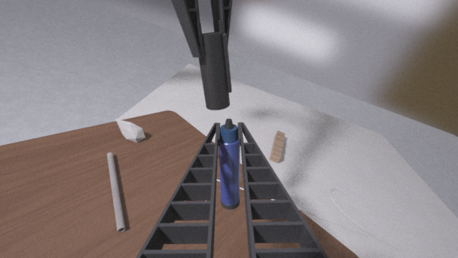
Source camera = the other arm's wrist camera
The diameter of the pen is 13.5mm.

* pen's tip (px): (228, 119)
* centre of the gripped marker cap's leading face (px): (218, 105)
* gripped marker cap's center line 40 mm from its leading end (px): (210, 49)
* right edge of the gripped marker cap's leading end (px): (230, 104)
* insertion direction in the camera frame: [0.02, 0.89, 0.46]

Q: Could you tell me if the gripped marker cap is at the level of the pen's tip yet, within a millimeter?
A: no
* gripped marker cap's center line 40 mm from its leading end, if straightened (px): (215, 49)
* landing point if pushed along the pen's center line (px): (218, 111)

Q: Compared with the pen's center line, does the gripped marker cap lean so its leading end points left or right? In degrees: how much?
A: right, 5 degrees

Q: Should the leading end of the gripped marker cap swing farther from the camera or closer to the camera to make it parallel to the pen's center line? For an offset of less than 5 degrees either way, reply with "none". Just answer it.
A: none

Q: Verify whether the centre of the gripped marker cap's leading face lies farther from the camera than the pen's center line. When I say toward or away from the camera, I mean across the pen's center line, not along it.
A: yes

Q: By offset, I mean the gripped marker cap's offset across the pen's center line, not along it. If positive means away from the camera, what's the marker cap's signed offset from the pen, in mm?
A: +14.5 mm

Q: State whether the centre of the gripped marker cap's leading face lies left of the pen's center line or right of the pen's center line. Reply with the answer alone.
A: left

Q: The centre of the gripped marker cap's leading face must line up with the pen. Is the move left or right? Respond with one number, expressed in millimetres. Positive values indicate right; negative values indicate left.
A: 7.4
